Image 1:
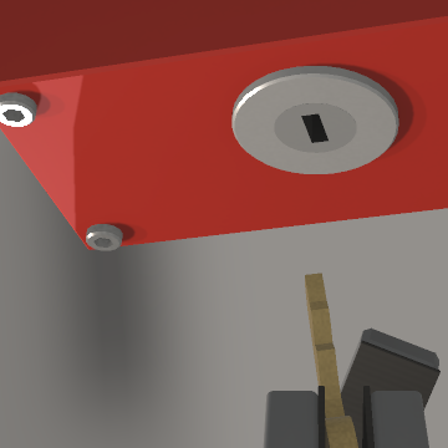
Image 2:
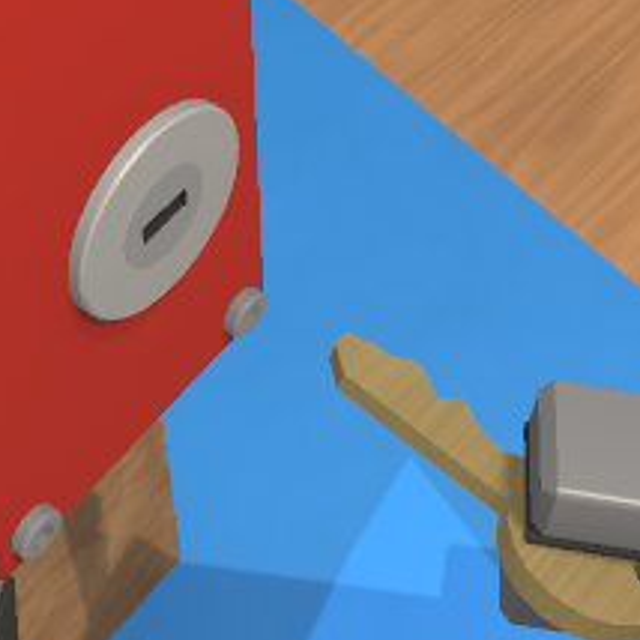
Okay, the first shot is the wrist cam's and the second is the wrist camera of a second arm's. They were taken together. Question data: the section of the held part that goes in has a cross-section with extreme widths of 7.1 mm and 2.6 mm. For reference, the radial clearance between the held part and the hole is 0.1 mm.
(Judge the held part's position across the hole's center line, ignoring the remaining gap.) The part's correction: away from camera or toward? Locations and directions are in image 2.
Away from the camera.
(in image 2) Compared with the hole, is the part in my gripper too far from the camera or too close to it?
It's too close to the camera.
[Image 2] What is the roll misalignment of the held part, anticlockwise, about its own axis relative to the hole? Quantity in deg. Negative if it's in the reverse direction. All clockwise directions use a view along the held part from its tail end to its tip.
-13
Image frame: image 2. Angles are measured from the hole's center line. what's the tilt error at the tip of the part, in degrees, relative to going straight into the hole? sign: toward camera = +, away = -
+6°
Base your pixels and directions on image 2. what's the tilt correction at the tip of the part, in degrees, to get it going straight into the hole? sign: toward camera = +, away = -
-6°
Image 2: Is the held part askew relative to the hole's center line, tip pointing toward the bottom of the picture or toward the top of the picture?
Up
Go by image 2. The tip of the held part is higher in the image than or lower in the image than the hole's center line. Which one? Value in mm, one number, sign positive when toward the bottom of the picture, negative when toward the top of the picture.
2.0
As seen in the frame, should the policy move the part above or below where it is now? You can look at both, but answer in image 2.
Above
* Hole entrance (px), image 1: [315, 128]
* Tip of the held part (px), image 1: [313, 277]
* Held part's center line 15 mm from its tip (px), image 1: [327, 371]
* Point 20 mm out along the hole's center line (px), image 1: [314, 236]
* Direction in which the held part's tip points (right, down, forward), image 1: [-0.13, -0.78, 0.61]
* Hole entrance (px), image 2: [164, 216]
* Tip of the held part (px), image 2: [338, 345]
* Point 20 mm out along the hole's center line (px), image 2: [311, 306]
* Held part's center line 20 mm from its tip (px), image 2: [495, 466]
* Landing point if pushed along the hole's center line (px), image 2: [148, 227]
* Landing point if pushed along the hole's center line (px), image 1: [314, 138]
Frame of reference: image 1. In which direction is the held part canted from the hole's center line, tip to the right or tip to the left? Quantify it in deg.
8 deg left
